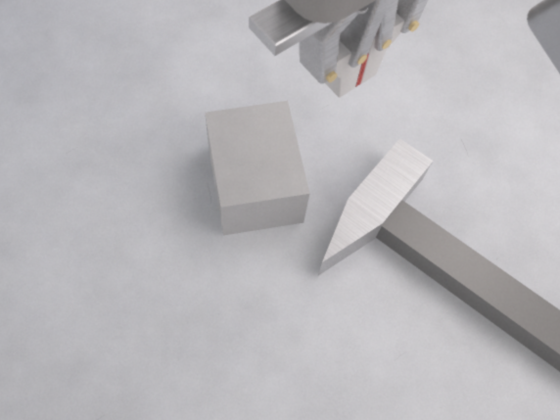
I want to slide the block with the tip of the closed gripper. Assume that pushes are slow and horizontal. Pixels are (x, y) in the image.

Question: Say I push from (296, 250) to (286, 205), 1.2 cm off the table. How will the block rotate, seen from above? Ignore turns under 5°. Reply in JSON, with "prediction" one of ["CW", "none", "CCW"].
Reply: {"prediction": "CCW"}
